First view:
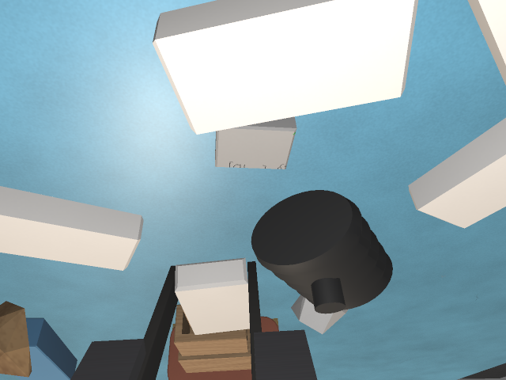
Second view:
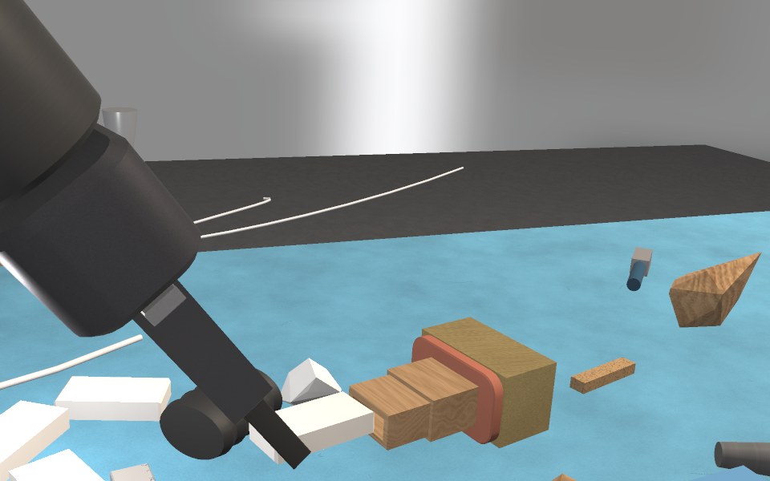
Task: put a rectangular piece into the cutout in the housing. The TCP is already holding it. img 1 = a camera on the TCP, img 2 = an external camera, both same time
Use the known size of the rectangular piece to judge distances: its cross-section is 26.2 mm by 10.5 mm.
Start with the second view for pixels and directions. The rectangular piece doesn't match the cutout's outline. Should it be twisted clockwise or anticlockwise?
clockwise
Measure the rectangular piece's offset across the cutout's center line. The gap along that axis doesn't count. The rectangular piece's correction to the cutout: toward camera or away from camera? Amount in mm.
Toward camera, 4.5 mm.
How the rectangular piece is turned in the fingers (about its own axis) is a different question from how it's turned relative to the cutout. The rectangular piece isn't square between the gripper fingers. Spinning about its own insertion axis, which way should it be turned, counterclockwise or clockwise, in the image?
clockwise
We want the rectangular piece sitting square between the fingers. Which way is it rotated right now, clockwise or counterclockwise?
Right now it's rotated counterclockwise, by 3°.
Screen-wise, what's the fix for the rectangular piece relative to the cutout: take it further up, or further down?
Take it further down on the screen.
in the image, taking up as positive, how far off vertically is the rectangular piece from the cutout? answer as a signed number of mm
+3.9 mm
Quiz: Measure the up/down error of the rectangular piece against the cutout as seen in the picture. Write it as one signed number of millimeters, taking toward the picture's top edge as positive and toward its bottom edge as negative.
+3.9 mm
